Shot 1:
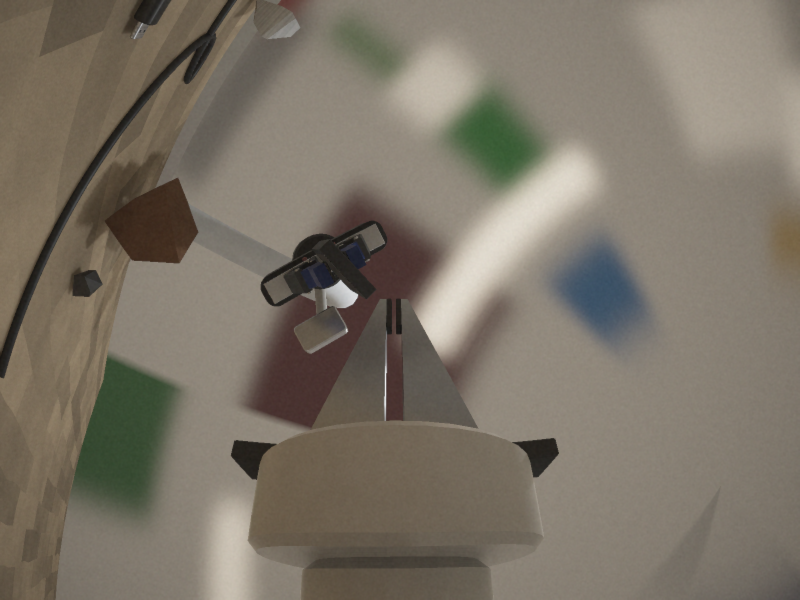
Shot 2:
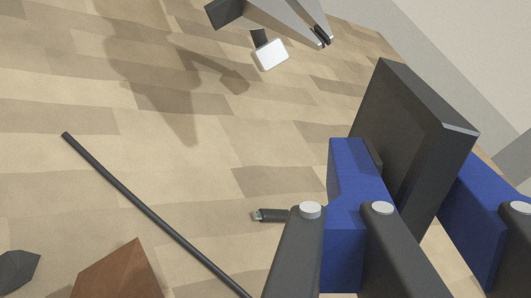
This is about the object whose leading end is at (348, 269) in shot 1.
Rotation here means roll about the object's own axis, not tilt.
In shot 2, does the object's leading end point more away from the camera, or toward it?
away

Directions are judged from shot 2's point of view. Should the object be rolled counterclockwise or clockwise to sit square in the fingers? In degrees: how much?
15.5 deg counterclockwise

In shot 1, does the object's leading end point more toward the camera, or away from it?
toward
